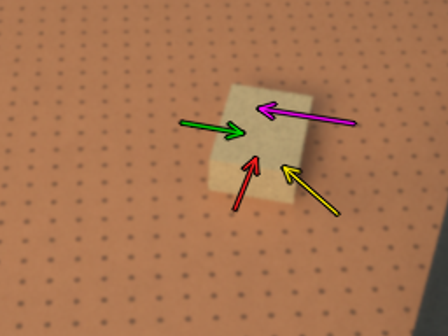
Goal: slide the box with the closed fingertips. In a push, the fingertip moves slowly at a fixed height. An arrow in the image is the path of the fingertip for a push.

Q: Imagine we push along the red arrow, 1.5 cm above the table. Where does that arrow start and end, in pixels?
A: From (234, 209) to (255, 158)

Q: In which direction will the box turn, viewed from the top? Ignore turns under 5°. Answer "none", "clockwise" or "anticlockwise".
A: none
